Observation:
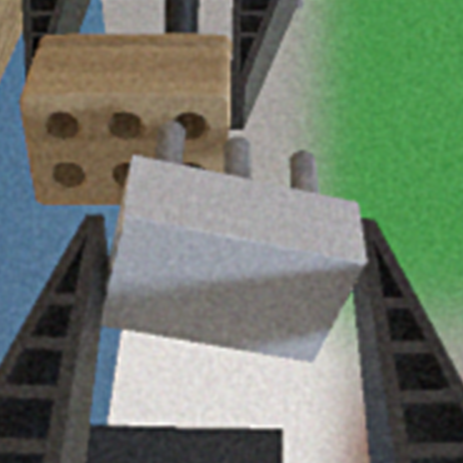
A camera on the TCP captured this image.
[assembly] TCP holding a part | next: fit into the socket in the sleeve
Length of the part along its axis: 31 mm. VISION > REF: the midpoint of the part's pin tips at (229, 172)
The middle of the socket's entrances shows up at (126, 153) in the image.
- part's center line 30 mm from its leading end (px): (227, 293)

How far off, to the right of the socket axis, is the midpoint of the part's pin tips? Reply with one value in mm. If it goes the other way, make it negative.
19.4
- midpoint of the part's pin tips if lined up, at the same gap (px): (121, 182)

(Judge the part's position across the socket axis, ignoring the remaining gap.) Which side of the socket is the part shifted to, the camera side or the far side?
The camera side, 4.7 mm.

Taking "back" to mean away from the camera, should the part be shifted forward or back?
back

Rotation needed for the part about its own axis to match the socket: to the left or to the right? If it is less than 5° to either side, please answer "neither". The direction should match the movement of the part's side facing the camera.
left

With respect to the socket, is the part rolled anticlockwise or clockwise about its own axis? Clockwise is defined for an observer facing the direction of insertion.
clockwise

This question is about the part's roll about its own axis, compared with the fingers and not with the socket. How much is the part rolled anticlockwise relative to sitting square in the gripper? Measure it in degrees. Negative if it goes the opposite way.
-14
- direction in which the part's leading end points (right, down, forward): [-0.02, -0.70, 0.72]

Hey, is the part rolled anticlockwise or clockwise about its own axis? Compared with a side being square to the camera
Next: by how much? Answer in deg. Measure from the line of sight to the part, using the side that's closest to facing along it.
clockwise, 14°
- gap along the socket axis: 8.8 mm
